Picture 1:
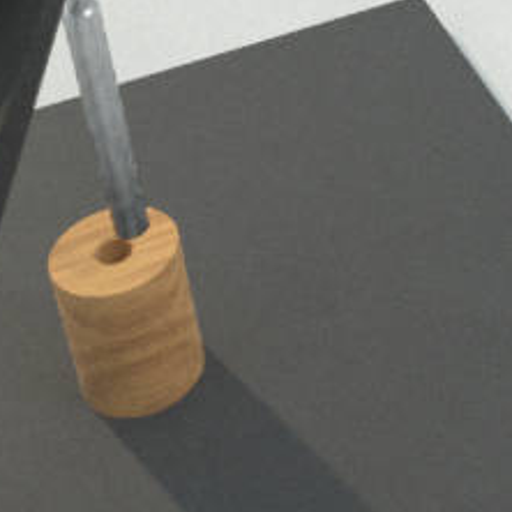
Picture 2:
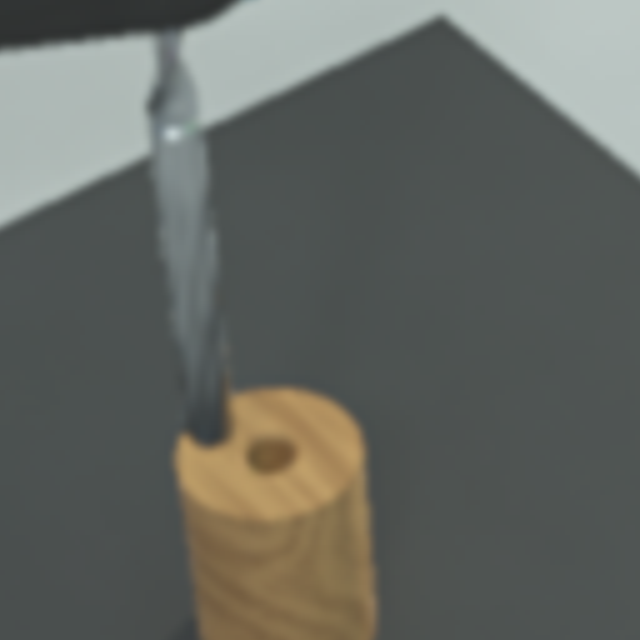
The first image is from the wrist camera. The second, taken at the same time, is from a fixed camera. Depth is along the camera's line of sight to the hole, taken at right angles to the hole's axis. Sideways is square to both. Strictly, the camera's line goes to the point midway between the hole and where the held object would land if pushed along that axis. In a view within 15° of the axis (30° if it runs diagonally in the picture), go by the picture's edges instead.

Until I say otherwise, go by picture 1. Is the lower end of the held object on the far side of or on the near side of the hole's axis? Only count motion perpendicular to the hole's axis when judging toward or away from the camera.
near side
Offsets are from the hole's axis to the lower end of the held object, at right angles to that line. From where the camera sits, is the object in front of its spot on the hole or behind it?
in front
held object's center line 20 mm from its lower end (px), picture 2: (183, 203)
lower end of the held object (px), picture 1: (132, 230)
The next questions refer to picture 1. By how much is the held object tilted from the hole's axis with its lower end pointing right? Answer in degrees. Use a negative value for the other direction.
0.0
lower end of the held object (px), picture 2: (211, 435)
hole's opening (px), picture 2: (269, 453)
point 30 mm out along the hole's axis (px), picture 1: (54, 10)
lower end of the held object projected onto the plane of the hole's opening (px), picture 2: (219, 502)
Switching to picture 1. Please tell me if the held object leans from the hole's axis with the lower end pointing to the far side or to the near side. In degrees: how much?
near side, 0.4°
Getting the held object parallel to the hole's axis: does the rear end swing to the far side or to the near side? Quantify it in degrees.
near side, 0.4°
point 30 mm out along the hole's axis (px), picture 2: (232, 109)
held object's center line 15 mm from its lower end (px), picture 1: (104, 109)
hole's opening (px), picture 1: (114, 249)
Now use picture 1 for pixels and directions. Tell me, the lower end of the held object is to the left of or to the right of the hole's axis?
right
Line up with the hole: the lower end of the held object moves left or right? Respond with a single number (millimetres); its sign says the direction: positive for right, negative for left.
-2
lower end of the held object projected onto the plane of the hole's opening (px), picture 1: (143, 277)
